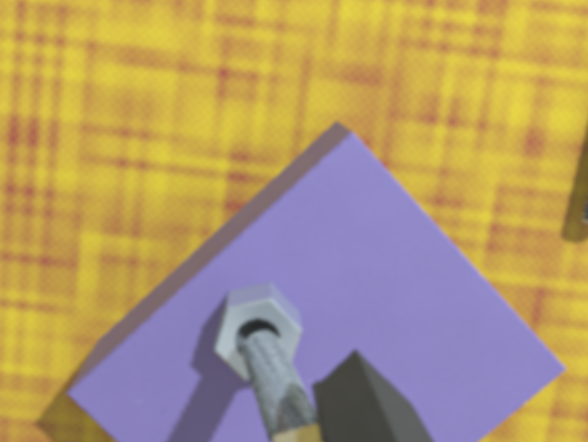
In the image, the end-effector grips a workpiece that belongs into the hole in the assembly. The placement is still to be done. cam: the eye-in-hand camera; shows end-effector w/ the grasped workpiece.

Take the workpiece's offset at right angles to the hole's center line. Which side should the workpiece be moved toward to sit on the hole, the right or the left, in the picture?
left
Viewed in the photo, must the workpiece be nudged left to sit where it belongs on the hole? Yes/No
Yes
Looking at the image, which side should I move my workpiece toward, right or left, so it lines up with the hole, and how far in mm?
Left, 1 mm
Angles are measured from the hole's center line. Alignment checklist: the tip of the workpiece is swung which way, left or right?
left
